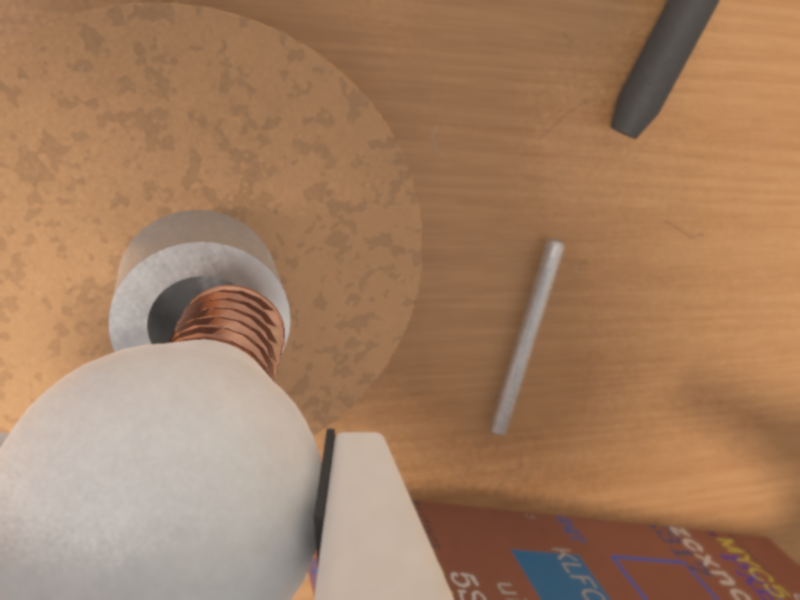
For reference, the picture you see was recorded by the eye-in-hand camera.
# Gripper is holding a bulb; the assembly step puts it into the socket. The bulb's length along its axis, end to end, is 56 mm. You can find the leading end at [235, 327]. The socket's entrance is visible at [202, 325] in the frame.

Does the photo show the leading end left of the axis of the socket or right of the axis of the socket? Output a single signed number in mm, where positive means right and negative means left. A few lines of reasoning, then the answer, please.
Leading end at [235, 327], socket at [202, 325]
Gap along the axis ≈ 4.7 mm
Pushed straight in, it lands at [233, 316]
Its miss has a component of 31.5 px right
Scale that way ≈ 6.14 px/mm
Offset = 31.5 / 6.14 = 5.1 mm
=> 5.1
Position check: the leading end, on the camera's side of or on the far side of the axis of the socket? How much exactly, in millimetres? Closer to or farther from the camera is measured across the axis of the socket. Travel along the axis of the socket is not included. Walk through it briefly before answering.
Leading end at [235, 327], socket at [202, 325]
Gap along the axis ≈ 4.7 mm
Pushed straight in, it lands at [233, 316]
Its miss has a component of 5.0 px towards the camera
Scale that way ≈ 5.41 px/mm
Offset = 5.0 / 5.41 = 0.9 mm
=> 0.9 mm to the camera's side
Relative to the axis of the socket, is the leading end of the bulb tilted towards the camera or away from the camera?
towards
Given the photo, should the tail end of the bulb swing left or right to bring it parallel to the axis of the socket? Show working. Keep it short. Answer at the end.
Leading end at [235, 327]
30 mm back along its center line: [185, 452]
If it were straight, that would be at [253, 427]
The difference has a component of 70.8 px left
At about 8.31 px/mm, that's 70.8 / 8.31 = 8.5 mm
Its tail end leans asin(8.5 / 30) = 16° that way, so its leading end points right
=> right
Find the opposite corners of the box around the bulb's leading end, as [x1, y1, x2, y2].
[188, 286, 282, 366]
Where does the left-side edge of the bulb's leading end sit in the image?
[188, 327]
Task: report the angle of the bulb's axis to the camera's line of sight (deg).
34
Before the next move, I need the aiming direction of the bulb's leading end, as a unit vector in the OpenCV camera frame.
[0.00, -0.49, 0.87]
